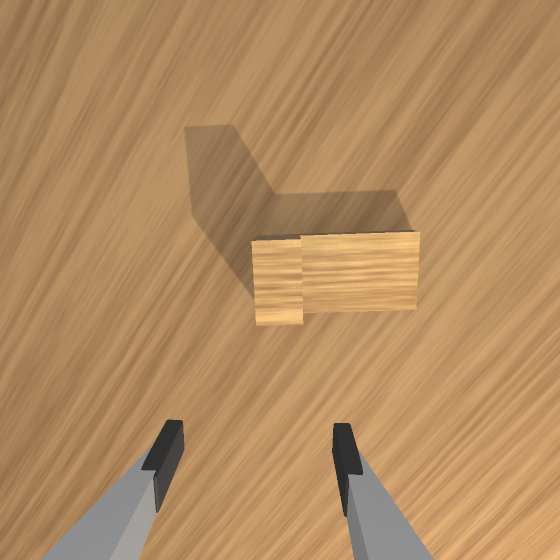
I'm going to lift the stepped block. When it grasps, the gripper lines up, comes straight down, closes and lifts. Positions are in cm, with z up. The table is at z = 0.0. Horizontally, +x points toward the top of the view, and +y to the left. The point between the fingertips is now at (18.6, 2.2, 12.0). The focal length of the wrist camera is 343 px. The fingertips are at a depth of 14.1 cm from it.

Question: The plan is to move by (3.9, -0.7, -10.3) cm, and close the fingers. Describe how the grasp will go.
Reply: It's held firmly, and lifts cleanly.

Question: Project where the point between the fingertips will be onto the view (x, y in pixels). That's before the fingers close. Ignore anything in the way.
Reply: (278, 285)

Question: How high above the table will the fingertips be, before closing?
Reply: 1.7 cm
